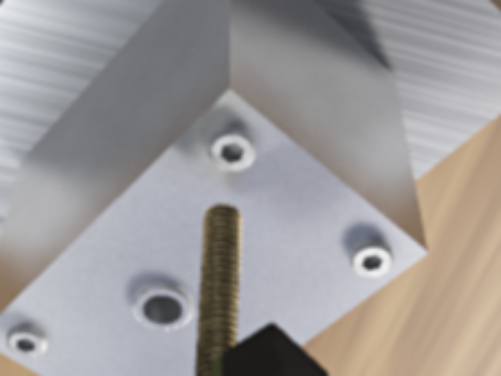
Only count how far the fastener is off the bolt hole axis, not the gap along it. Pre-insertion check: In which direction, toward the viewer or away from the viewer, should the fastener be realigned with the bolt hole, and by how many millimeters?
Away from the viewer, 20.1 mm

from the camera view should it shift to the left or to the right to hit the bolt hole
to the left

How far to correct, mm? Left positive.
7.4 mm

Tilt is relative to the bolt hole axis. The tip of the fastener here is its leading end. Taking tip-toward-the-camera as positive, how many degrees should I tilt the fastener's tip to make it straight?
-12 degrees

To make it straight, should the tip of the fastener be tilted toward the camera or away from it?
The tip should be tilted 12° away from the camera.

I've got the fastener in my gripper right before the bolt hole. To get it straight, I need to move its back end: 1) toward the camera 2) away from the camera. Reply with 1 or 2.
1
